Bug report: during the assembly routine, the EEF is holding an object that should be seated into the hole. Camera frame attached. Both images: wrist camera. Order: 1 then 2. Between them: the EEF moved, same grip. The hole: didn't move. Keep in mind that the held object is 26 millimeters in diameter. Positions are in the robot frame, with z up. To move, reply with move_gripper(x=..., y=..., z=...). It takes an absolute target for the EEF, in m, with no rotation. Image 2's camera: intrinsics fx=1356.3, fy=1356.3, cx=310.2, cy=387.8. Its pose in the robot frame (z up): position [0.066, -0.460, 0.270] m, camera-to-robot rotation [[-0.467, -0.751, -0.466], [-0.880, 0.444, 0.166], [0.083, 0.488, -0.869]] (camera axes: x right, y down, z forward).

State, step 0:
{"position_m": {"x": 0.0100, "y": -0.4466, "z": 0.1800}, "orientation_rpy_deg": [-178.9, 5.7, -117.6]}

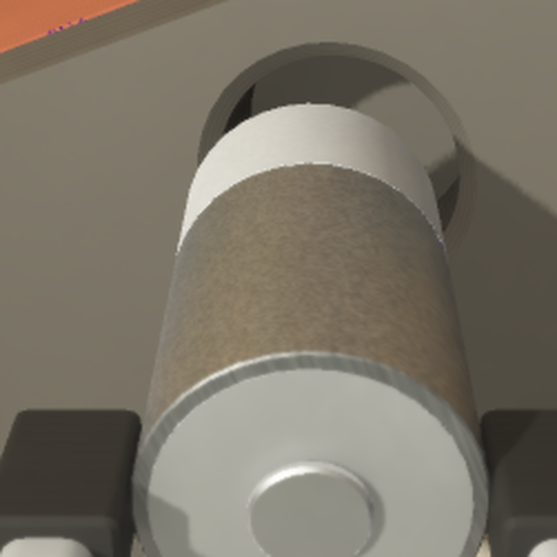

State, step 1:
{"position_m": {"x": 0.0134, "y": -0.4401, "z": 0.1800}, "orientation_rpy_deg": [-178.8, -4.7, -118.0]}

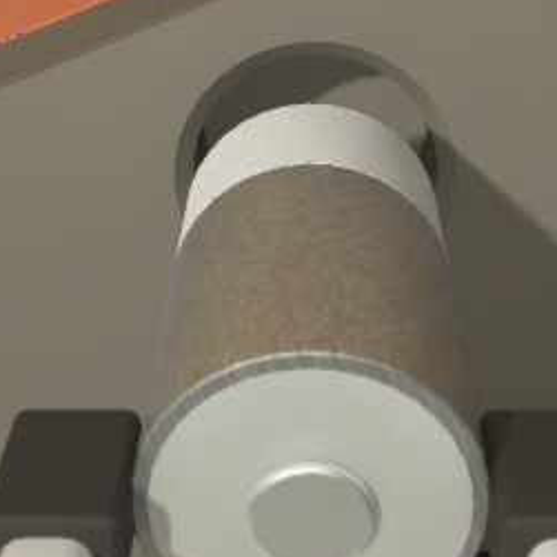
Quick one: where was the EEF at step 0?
{"x": 0.0100, "y": -0.4466, "z": 0.1800}

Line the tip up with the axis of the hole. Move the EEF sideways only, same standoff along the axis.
move_gripper(x=0.0130, y=-0.4404, z=0.1800)

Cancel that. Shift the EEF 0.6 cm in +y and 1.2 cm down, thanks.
move_gripper(x=0.0134, y=-0.4341, z=0.1680)
